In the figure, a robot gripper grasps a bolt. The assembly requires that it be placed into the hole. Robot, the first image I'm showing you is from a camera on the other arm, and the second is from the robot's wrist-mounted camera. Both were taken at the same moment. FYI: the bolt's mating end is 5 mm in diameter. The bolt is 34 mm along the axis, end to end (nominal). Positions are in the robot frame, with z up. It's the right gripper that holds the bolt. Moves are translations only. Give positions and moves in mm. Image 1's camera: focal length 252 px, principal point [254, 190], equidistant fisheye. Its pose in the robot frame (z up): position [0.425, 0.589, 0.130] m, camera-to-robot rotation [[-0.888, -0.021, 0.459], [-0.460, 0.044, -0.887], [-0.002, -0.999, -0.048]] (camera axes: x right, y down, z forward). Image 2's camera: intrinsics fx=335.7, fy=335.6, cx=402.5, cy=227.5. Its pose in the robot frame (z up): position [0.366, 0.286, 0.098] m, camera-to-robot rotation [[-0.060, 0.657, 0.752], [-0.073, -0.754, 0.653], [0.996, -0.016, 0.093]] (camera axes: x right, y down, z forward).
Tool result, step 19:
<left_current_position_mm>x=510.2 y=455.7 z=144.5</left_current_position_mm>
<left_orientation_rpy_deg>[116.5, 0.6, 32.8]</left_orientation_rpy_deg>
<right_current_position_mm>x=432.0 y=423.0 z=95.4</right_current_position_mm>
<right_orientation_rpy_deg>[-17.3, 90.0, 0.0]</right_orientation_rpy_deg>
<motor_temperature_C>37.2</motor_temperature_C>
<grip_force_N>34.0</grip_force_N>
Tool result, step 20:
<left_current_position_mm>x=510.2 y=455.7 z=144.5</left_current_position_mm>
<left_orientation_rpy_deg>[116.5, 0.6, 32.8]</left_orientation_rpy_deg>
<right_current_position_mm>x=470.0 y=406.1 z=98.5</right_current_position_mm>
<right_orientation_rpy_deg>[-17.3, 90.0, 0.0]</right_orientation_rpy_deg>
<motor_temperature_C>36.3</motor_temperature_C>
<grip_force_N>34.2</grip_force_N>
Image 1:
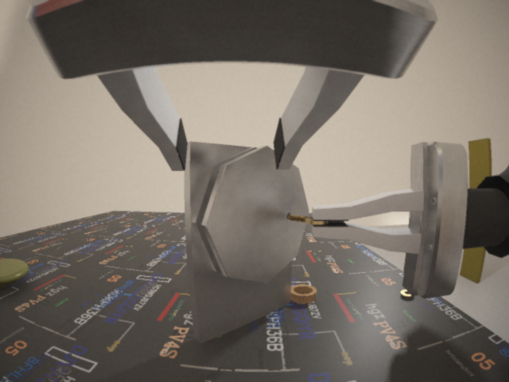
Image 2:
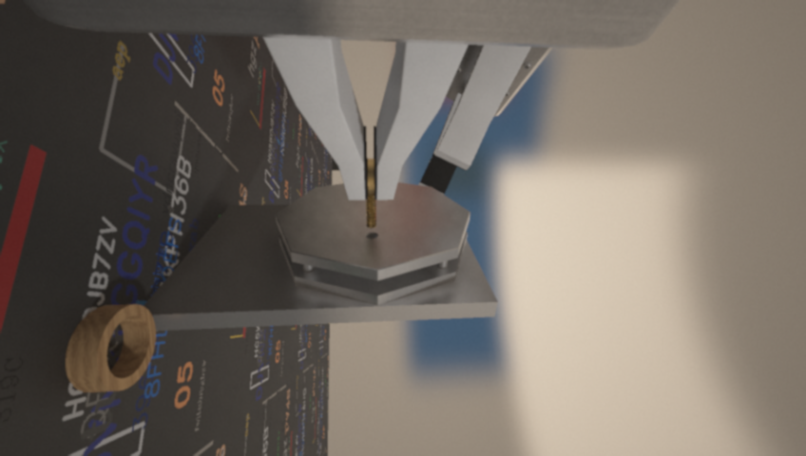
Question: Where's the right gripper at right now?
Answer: x=470.0 y=406.1 z=98.5
